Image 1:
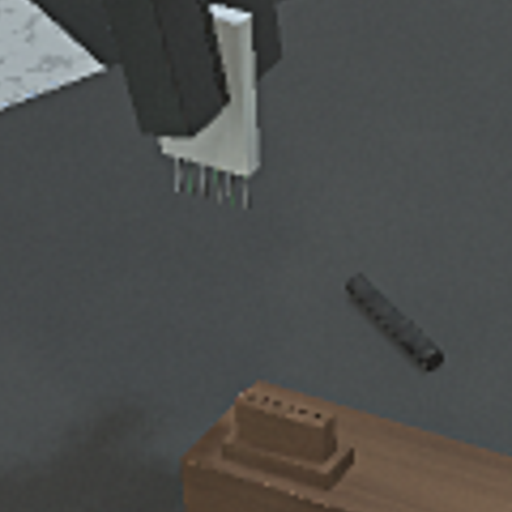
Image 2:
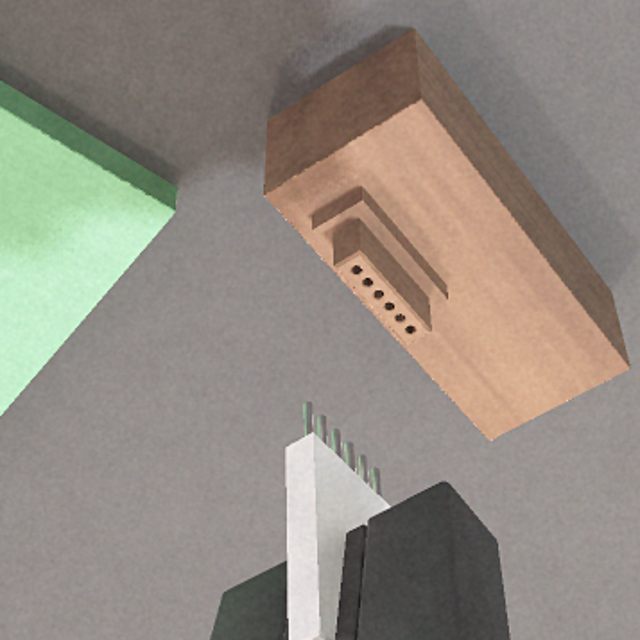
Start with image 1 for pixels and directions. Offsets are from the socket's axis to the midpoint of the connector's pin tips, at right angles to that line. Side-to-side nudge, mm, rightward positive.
8.9 mm
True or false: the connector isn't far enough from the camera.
False
